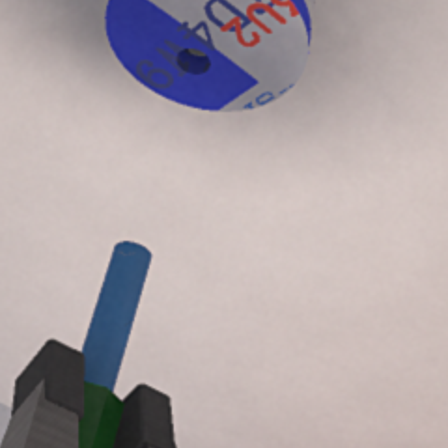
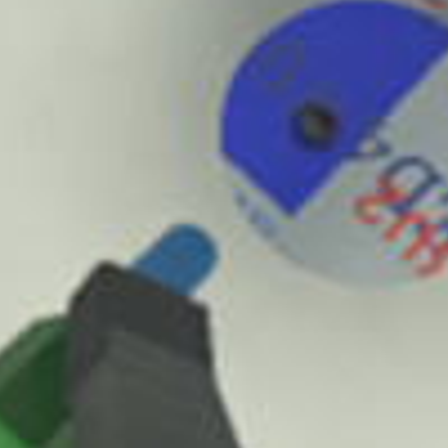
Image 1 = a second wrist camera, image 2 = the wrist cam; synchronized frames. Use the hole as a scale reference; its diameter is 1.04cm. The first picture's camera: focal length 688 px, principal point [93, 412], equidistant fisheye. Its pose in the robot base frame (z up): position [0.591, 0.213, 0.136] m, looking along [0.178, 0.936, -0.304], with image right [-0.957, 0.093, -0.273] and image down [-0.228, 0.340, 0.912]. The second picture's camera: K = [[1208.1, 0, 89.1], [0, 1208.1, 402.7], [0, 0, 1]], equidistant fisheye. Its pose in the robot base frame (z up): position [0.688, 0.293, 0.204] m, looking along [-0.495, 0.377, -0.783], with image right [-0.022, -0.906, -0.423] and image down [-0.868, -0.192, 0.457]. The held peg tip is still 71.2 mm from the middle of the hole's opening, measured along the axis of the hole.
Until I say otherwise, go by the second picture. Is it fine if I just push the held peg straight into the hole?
Yes. It's lined up and straight, so push it straight in.
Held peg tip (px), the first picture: [132, 252]
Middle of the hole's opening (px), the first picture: [193, 61]
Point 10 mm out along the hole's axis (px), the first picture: [186, 83]
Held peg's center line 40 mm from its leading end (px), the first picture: [86, 405]
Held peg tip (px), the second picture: [188, 252]
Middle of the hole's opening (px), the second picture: [313, 128]
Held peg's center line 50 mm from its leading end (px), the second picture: [33, 409]
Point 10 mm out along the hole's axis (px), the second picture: [299, 141]
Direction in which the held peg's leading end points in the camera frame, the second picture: [0.42, -0.46, 0.78]
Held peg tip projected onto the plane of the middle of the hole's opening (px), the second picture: [314, 127]
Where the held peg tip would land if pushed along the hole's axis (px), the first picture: [192, 60]
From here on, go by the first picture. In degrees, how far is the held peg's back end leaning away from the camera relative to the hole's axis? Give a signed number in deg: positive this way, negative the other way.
0
